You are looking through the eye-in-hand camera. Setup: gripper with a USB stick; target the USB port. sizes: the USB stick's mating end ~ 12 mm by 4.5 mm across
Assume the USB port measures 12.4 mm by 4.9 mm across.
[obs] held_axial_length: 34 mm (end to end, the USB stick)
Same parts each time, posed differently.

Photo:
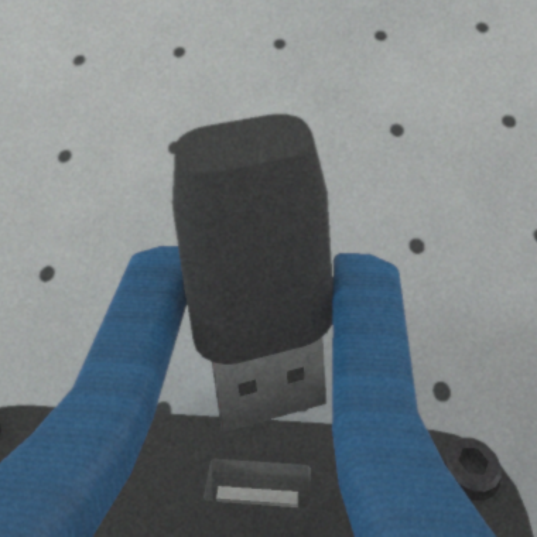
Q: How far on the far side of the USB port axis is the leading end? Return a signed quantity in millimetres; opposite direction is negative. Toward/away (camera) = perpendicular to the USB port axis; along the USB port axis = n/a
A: 0.1
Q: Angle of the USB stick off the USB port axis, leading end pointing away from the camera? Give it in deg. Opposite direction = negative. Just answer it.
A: 0
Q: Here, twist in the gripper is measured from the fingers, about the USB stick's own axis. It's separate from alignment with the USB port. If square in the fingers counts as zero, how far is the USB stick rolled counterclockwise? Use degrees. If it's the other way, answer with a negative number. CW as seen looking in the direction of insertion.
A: 18
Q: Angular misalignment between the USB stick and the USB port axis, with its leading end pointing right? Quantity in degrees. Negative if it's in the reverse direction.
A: 3

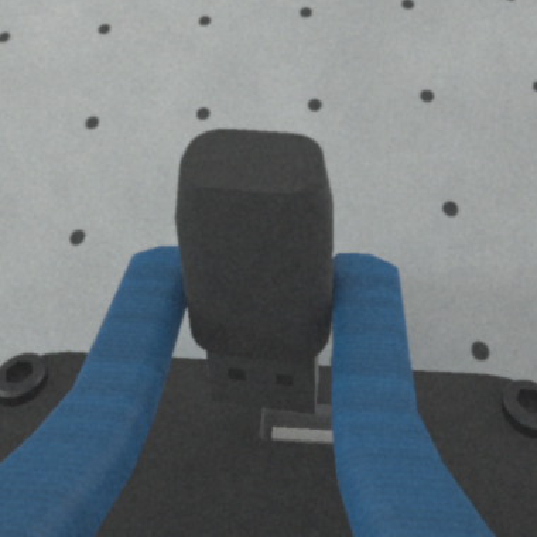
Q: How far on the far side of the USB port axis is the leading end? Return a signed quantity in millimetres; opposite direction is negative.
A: 0.6
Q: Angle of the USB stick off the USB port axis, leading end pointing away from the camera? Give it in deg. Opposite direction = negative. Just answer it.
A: 7
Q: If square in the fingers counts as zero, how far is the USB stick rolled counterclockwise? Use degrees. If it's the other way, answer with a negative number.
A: -4
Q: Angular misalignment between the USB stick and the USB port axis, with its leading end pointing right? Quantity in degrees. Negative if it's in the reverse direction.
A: 1

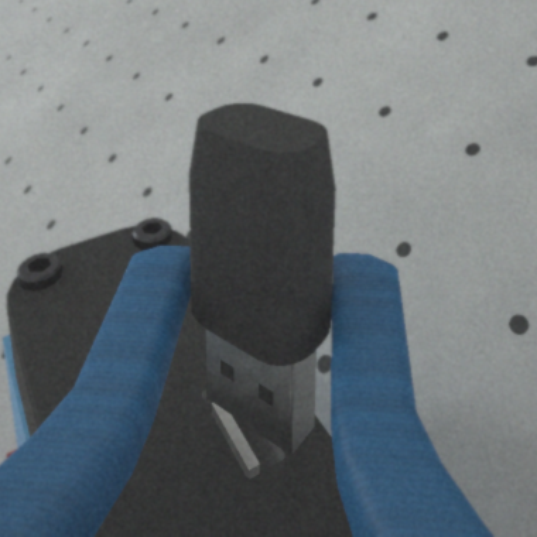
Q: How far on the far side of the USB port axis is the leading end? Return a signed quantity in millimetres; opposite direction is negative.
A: -3.1
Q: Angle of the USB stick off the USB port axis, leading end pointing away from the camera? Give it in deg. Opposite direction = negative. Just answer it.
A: -4
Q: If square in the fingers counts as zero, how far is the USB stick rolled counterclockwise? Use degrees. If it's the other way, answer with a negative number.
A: -32
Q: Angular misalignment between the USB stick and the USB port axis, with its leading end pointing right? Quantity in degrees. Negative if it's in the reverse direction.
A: 0

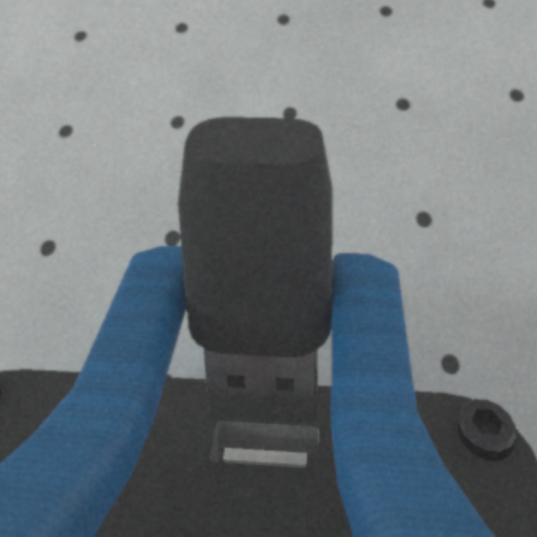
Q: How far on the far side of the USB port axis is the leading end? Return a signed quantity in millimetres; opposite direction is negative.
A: 0.0
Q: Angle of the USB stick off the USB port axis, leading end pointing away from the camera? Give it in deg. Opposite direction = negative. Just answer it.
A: 0
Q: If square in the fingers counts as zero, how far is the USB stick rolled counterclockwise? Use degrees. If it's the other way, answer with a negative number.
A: 0
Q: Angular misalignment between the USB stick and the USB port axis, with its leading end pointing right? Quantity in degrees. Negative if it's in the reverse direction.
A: 0

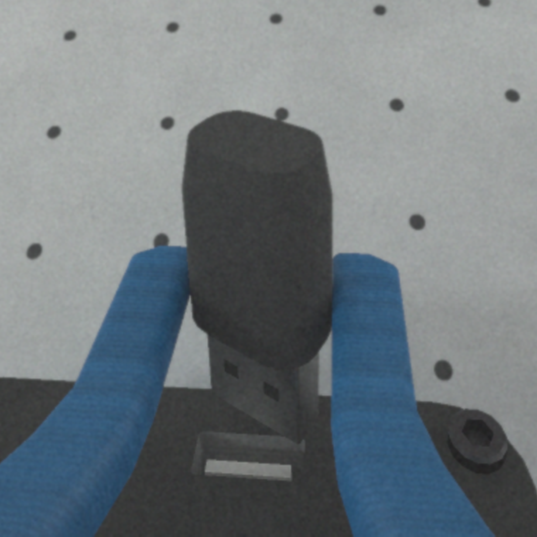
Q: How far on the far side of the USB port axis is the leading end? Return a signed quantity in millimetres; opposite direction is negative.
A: 1.9
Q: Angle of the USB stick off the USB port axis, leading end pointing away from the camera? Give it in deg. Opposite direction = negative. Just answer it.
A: 0
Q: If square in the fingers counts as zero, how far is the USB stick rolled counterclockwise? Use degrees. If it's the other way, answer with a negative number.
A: -28
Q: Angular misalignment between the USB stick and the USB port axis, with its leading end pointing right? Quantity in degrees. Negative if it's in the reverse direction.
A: 0

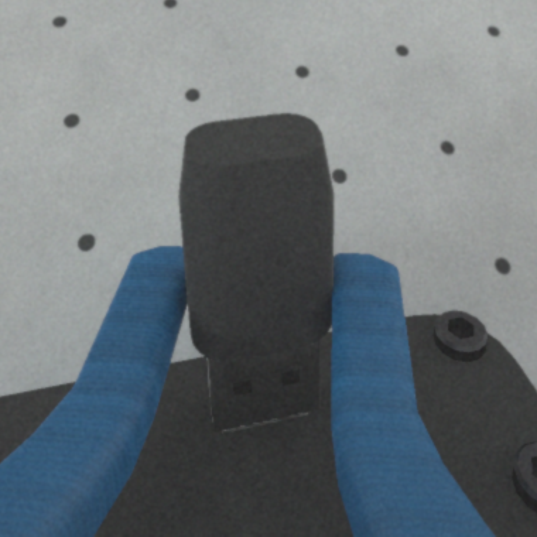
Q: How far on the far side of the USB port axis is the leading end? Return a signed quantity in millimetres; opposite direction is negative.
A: -0.1
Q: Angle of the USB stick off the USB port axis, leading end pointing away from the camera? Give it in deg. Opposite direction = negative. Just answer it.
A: 0
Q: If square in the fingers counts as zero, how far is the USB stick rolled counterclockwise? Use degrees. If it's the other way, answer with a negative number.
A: 17
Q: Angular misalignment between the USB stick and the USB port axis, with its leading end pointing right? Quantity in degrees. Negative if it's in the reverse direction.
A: 0

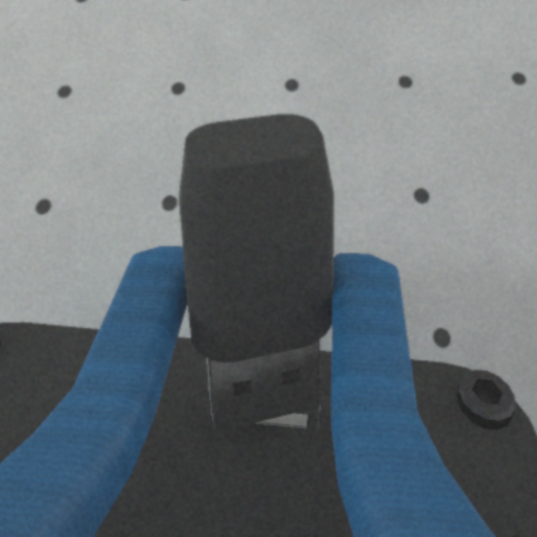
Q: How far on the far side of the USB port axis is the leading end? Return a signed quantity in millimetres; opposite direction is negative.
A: -1.6
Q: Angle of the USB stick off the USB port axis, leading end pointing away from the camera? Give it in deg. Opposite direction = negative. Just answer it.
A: -2
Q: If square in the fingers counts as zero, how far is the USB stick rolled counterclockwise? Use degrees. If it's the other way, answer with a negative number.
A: 18
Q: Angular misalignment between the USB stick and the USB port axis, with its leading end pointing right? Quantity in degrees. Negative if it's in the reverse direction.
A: 3

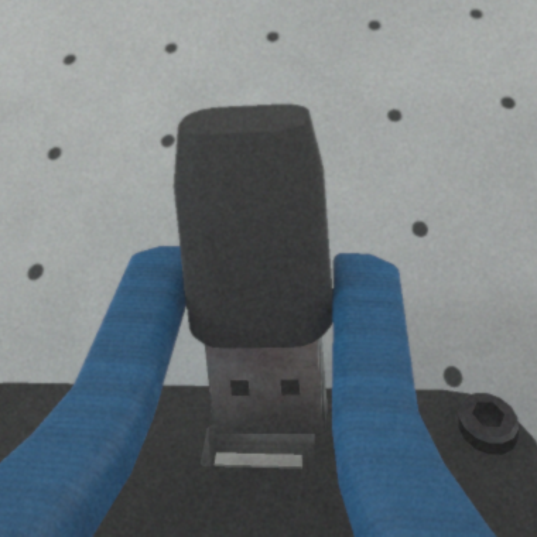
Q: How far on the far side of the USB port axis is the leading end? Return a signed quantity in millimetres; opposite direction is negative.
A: -0.8
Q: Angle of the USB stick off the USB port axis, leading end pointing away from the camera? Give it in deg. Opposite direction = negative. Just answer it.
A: -6
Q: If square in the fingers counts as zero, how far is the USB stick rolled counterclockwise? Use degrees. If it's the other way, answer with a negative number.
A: 0
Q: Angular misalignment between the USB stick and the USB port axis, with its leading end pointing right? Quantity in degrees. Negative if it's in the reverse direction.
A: 1
